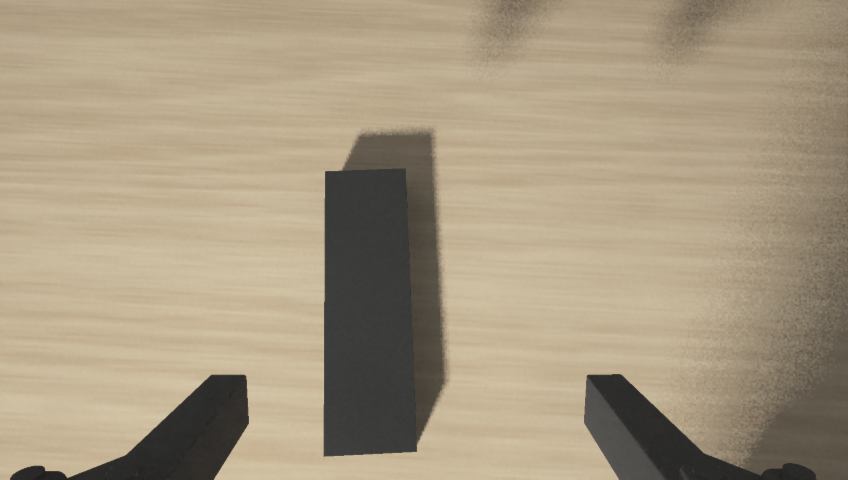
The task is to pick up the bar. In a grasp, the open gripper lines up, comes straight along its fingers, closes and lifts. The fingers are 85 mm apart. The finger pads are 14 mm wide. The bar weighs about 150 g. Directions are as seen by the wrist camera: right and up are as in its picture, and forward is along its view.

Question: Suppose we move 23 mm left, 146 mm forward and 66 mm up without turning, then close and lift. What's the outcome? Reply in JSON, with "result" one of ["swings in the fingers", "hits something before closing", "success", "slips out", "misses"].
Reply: {"result": "success"}

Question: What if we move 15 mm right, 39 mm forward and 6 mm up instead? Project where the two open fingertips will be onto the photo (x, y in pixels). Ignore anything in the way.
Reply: (335, 346) and (595, 345)

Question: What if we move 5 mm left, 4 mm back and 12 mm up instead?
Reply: (220, 354) and (568, 354)

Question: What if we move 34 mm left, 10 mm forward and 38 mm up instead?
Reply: (134, 247) and (448, 247)

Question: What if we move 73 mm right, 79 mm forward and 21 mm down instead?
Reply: (495, 391) and (705, 391)
